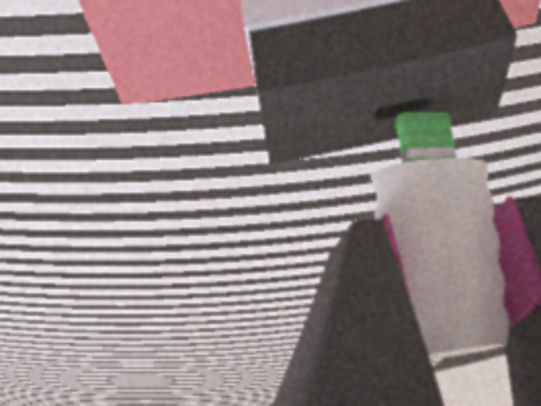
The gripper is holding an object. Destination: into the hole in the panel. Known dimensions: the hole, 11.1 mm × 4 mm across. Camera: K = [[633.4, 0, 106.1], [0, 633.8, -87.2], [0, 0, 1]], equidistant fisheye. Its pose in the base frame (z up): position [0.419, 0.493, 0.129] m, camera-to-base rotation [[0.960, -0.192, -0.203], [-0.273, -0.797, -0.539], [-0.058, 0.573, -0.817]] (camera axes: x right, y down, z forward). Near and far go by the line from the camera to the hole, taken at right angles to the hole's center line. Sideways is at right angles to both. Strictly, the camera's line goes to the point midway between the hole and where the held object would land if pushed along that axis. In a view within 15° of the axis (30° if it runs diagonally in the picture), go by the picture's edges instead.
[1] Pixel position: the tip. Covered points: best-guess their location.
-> (422, 116)

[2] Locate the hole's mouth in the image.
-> (401, 109)

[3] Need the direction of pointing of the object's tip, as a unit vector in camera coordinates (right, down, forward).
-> [0.11, -0.71, 0.69]

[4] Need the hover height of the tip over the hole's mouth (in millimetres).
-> 2.2 mm

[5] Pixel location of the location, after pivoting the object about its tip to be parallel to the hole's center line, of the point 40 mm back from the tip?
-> (480, 321)

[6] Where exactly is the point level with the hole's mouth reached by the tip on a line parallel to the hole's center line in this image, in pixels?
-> (419, 107)

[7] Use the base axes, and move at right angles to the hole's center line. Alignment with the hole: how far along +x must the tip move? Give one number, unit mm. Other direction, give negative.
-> -3.6

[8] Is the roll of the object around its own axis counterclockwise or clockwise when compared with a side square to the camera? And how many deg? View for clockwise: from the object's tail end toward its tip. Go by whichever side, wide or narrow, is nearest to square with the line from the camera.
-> clockwise, 28°

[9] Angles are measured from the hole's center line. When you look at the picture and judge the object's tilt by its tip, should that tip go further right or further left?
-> The tip should go further left.

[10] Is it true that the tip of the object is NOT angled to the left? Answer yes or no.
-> yes

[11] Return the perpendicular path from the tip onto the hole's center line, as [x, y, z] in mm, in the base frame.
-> [-3.6, 0.9, 0.0]

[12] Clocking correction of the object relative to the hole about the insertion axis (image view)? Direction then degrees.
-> CCW 17 deg

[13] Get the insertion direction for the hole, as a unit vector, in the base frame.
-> [0.00, 0.00, -1.00]

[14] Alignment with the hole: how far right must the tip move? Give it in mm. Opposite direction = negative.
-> -3.3

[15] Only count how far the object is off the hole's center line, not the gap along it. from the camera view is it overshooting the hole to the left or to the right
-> to the right

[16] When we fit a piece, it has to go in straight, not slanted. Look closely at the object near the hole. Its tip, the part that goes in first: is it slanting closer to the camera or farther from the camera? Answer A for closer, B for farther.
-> A

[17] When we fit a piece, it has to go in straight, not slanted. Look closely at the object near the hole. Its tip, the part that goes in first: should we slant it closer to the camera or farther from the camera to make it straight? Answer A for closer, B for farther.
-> B

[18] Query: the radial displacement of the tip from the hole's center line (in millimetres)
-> 3.7 mm
